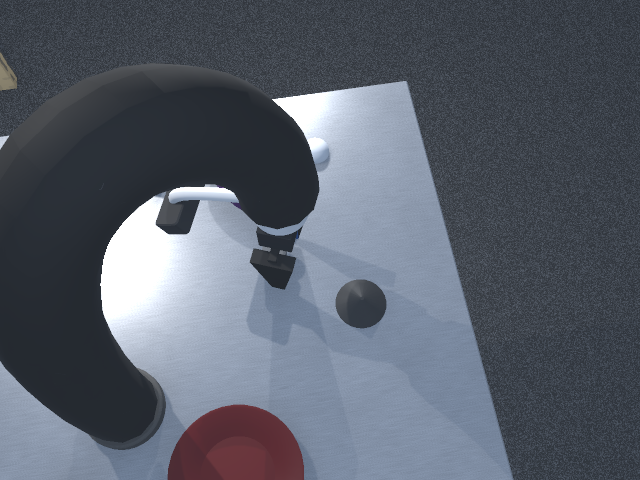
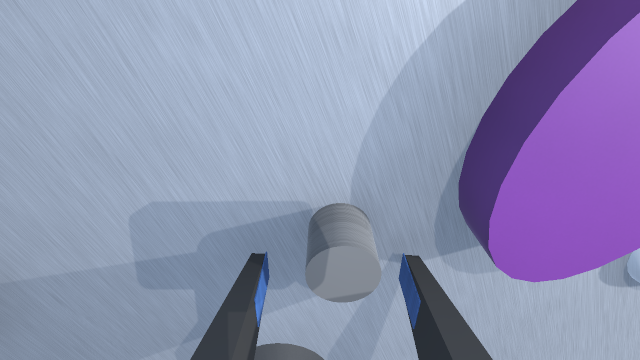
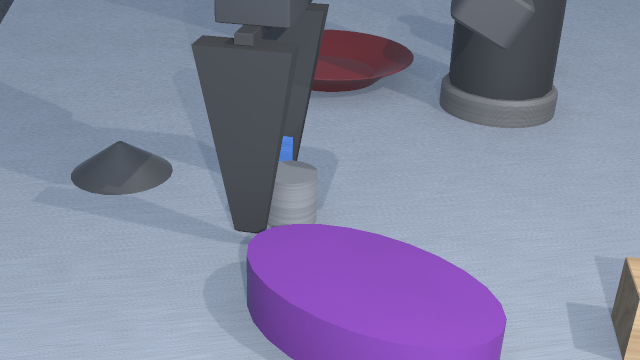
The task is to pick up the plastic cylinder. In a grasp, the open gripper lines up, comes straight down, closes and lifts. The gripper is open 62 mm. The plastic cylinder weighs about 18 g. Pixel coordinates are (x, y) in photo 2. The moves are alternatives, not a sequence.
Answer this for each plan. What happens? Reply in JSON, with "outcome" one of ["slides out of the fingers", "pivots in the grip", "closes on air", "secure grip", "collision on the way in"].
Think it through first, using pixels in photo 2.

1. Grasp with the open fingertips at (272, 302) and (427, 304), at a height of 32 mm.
Way in: clear.
Between the pads: nothing. They close 2 mm short of it.
Answer: {"outcome": "closes on air"}

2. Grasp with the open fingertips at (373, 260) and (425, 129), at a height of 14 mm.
Way in: a finger hits the plastic cylinder at (374, 288).
Answer: {"outcome": "collision on the way in"}

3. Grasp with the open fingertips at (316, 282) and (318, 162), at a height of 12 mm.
Way in: clear.
The fingers overlap it by 18 mm from their tips.
Width at the pads: 28 mm
Once gripped, the pads press on it about 10° from head-on.
Weight: about 18 g
Center of mass: (341, 250), 10 mm horizontally from the middle of where it's gripped
The pads can hold that.
Answer: {"outcome": "secure grip"}

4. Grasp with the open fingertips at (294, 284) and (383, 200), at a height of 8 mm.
Way in: clear.
The fingers overlap it by 21 mm from their tips.
Width at the pads: 29 mm
Once gripped, the pads press on it head-on.
Weight: about 18 g
Center of mass: (341, 250), 0 mm horizontally from the middle of where it's gripped
The pads can hold that.
Answer: {"outcome": "secure grip"}

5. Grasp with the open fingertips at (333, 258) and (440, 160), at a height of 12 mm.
Way in: a finger hits the plastic cylinder at (319, 279).
Answer: {"outcome": "collision on the way in"}

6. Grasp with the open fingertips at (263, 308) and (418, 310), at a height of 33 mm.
Way in: clear.
Between the pads: nothing. They close 3 mm short of it.
Answer: {"outcome": "closes on air"}
